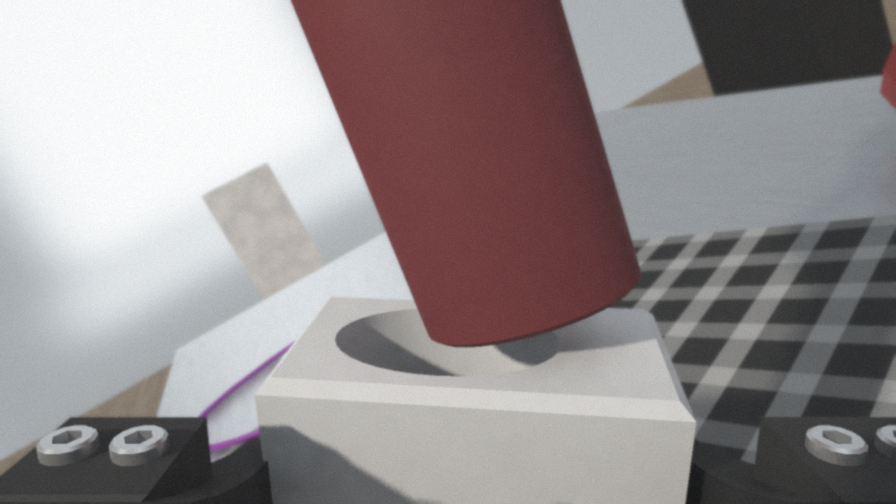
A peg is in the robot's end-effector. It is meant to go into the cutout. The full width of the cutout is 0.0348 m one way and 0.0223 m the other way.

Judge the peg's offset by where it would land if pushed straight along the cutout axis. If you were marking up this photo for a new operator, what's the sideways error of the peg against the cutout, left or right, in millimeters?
Right, 13.0 mm

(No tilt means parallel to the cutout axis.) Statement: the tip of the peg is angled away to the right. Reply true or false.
true

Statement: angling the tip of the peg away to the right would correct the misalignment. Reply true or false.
false

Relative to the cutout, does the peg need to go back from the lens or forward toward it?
Back from the lens, 1.3 mm.

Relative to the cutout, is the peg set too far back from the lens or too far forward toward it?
Too far forward toward the lens, 1.3 mm.
